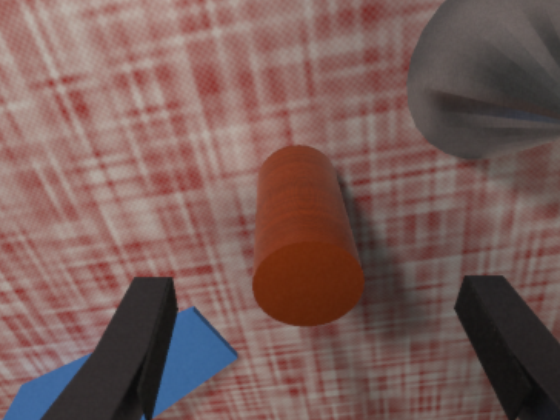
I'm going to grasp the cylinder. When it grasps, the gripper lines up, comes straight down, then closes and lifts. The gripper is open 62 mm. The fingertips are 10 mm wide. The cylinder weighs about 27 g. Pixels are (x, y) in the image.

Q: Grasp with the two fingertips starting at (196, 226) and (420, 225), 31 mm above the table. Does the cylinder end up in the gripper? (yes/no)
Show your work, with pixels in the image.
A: Way in: clear.
The fingers overlap it by 23 mm from their tips.
Width at the pads: 25 mm
Once gripped, the pads press on it head-on.
Weight: about 27 g
Center of mass: (301, 225), 2 mm horizontally from the middle of where it's gripped
The pads can hold that.
Answer: yes
